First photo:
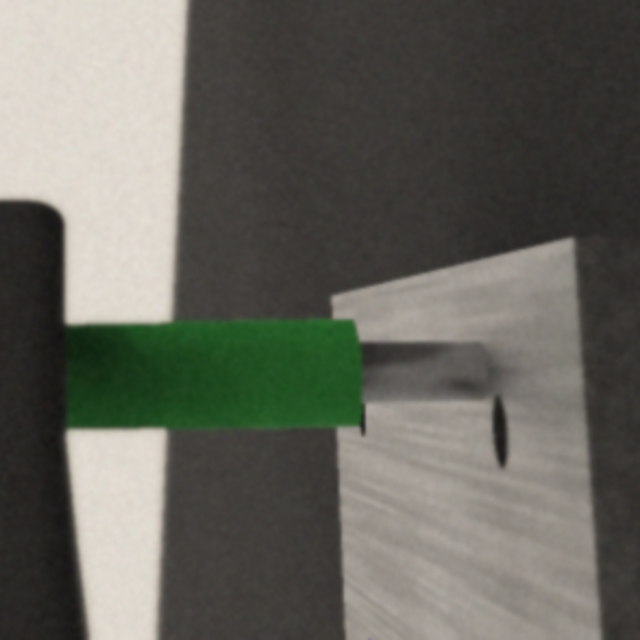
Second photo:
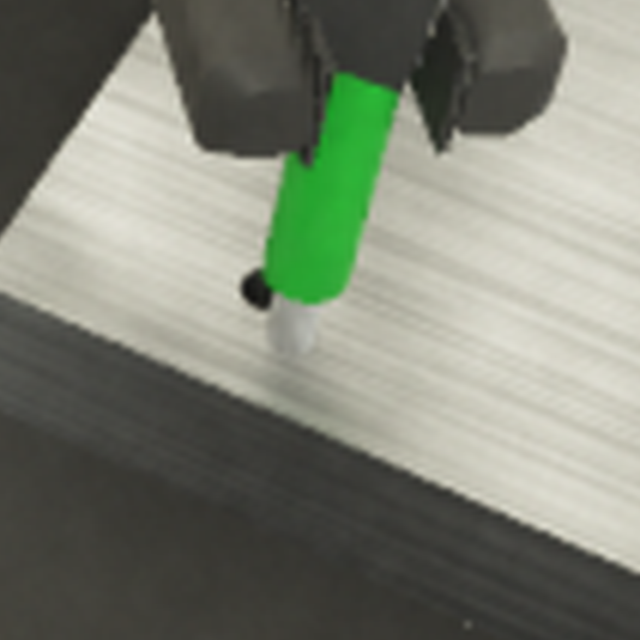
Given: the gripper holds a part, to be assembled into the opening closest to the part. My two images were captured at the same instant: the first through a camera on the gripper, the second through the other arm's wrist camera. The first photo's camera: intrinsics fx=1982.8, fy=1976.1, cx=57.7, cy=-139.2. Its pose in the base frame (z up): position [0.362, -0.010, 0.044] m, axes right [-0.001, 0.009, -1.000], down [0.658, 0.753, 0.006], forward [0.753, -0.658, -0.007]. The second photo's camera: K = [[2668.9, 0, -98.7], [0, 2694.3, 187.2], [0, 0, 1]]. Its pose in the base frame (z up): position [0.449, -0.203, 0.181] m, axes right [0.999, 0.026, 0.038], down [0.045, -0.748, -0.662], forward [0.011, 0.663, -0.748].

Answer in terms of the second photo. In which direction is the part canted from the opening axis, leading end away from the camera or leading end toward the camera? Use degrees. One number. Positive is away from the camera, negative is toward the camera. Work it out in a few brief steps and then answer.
If it were straight, the part would be seen about 40° from end-on
It's seen about 40° from end-on
Its back end leans 40 - 40 = 0°
Answer: 0
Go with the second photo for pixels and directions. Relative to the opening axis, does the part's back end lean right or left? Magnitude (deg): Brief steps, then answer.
Leading end at [288, 337]
30 mm back along its center line: [355, 73]
If it were straight, that would be at [350, 73]
The difference has a component of 5.1 px right
At about 14.21 px/mm, that's 5.1 / 14.21 = 0.4 mm
Its back end leans asin(0.4 / 30) = 1° that way, so its leading end points left
Answer: Right, 1°
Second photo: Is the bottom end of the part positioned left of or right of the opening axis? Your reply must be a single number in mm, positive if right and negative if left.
2.5
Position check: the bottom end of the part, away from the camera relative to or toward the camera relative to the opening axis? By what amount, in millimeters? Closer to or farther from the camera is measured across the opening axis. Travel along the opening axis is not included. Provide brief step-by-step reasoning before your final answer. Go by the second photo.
The second photo: leading end at [288, 337], opening at [267, 289]
The first photo: leading end at [482, 370], opening at [500, 432]
Let g be the gap along the axis, d the offset away from the second photo's camera, and s the offset to the right in the second photo
s ≈ 2.5 mm
In the second photo it looks -3.3 mm out along the axis: 0.65 g + 0.76 d - 0.01 s = -3.3
In the first photo it looks 0.9 mm out along the axis: 0.98 g - 0.04 d + 0.21 s = 0.9
Solving: g = 0.2 mm, d = -4.5 mm
Answer: Toward, 4.5 mm
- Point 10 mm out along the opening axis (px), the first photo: [343, 433]
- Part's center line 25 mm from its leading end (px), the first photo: [103, 376]
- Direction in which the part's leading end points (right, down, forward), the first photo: [1.00, -0.02, 0.00]
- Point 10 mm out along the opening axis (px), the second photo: [285, 207]
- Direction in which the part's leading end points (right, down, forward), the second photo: [-0.05, 0.66, 0.75]
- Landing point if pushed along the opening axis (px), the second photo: [288, 338]
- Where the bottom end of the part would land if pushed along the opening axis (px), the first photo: [485, 370]
